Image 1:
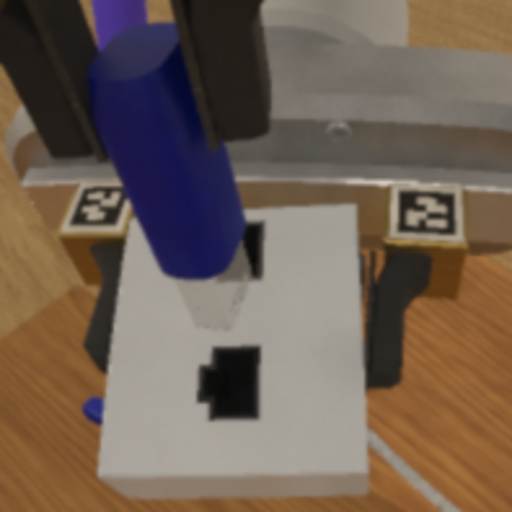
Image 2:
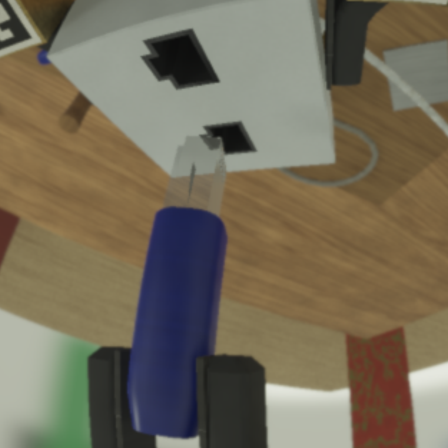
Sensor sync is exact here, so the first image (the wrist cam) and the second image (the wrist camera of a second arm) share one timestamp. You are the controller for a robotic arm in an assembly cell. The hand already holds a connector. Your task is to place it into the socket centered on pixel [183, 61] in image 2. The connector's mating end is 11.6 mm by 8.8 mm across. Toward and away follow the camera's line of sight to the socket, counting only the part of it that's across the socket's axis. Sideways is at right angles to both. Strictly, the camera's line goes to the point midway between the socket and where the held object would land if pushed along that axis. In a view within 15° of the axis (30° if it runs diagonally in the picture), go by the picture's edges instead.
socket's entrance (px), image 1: [241, 250]
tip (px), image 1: [224, 301]
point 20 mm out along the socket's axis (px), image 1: [222, 185]
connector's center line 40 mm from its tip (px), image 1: [157, 113]
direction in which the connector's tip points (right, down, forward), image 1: [0.07, 0.51, 0.86]
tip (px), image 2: [207, 153]
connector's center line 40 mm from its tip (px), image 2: [173, 370]
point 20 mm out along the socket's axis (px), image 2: [163, 167]
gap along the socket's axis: 9 mm
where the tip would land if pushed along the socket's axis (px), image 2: [212, 113]
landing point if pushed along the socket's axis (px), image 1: [234, 326]
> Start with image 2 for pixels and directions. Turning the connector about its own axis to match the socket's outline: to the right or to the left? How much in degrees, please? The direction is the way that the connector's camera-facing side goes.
left, 14°
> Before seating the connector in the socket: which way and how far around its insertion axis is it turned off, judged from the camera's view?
clockwise 14°
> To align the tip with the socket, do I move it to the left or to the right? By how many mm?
left, 7 mm
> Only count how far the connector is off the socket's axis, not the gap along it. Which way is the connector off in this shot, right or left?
It's off to the right.
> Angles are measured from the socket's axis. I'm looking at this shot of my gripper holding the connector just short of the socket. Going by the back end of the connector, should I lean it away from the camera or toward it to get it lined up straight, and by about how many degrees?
Away from the camera, 5°
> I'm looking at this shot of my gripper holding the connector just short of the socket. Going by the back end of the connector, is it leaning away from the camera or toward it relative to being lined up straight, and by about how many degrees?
Toward the camera, 5°
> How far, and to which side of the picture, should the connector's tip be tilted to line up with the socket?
6° to the left
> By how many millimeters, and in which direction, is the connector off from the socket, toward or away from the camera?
15 mm away from the camera
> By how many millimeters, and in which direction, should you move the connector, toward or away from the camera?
15 mm toward the camera
